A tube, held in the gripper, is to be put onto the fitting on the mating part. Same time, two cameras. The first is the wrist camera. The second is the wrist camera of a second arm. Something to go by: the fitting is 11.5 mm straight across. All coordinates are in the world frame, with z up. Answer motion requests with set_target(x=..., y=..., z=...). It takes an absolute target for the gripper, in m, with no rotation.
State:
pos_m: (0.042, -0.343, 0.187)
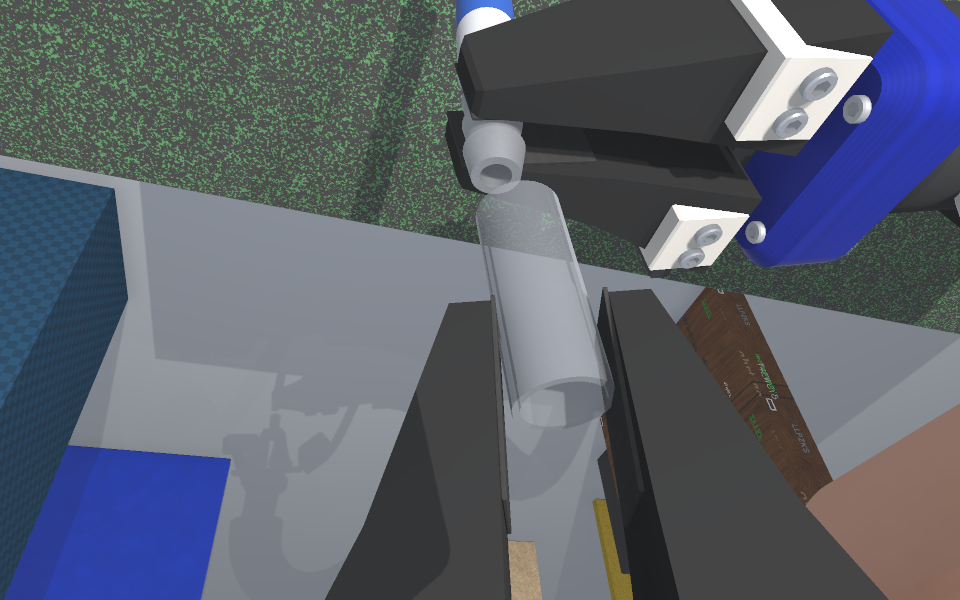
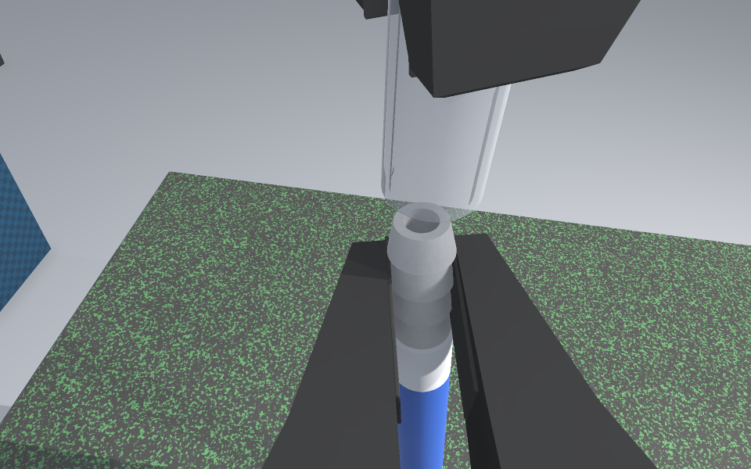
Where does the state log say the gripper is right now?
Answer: (0.042, -0.343, 0.187)
